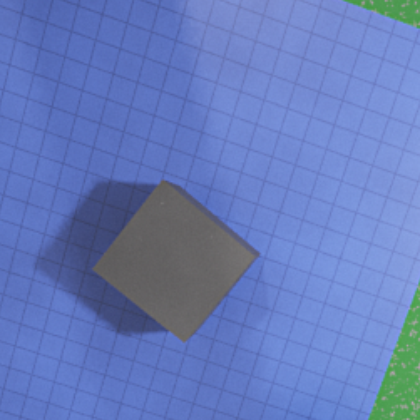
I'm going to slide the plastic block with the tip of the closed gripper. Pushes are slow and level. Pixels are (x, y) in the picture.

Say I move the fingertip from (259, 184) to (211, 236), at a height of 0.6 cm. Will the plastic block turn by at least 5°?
No
